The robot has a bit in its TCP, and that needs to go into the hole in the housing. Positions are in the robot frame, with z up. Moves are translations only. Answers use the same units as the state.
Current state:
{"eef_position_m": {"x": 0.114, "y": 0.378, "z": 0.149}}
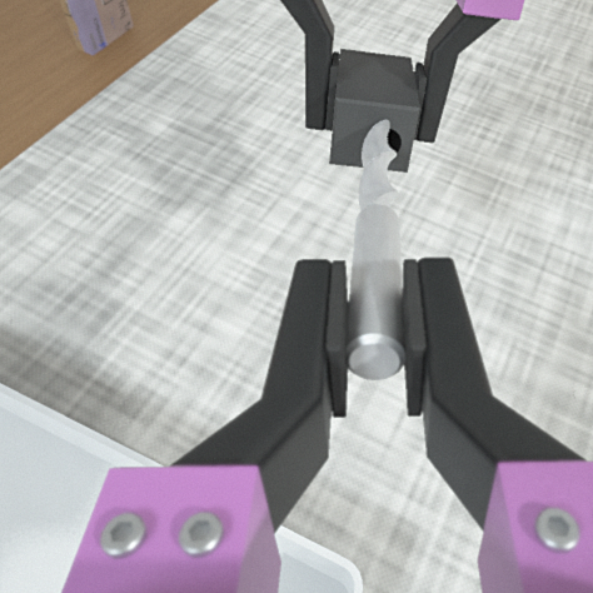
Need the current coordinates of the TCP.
{"x": 0.114, "y": 0.378, "z": 0.149}
